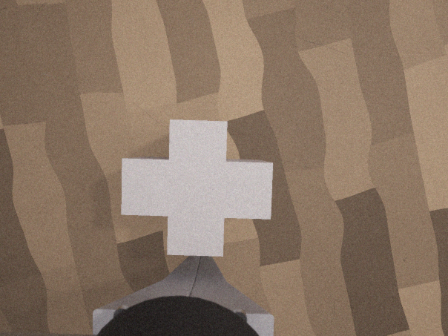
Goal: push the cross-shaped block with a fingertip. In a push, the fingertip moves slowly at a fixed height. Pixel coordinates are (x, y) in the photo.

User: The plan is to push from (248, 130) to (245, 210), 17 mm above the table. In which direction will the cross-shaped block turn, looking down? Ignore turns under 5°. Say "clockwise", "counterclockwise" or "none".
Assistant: clockwise
